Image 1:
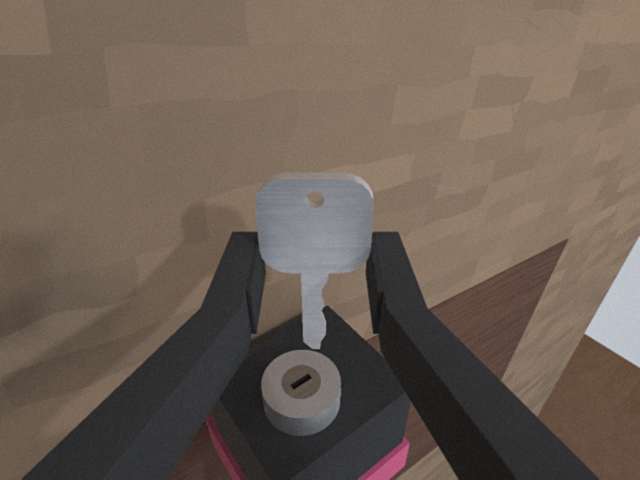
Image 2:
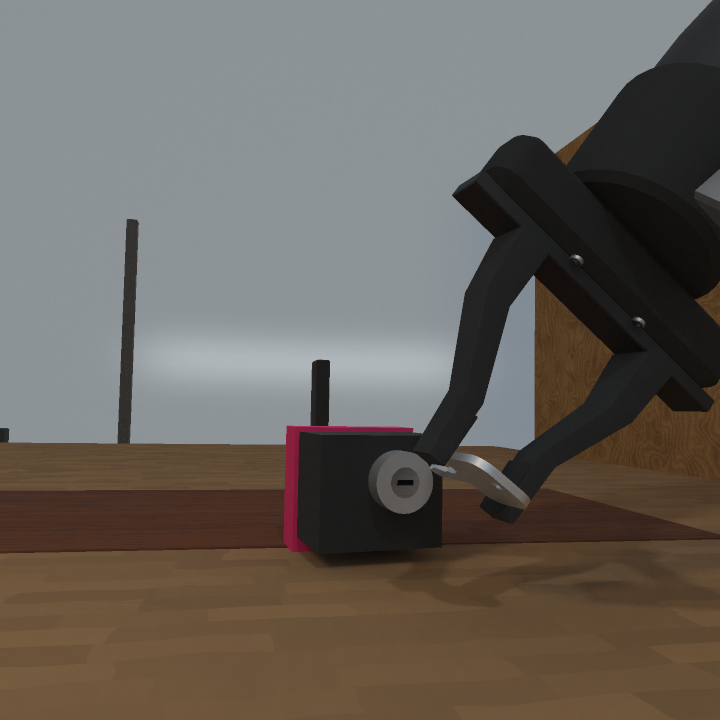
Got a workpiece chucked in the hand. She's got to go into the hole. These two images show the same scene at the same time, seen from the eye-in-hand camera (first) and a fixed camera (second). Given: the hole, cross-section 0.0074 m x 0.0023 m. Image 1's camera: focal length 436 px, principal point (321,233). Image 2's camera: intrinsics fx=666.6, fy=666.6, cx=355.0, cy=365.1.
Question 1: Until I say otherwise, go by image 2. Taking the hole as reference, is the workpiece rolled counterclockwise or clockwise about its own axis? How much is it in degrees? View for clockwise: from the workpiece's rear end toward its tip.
37 degrees clockwise
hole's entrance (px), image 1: (301,381)
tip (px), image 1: (316,346)
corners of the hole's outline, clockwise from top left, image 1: (289,384), (308,373), (312,378), (293,389)
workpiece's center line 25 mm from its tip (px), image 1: (315,279)
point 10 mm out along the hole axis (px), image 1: (300,361)
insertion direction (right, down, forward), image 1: [0.00, 0.81, 0.59]
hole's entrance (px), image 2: (405,482)
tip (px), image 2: (432,468)
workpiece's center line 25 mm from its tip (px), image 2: (463,474)
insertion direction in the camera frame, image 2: [-0.33, 0.05, 0.94]
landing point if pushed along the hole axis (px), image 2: (405,462)
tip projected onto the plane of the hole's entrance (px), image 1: (316,400)
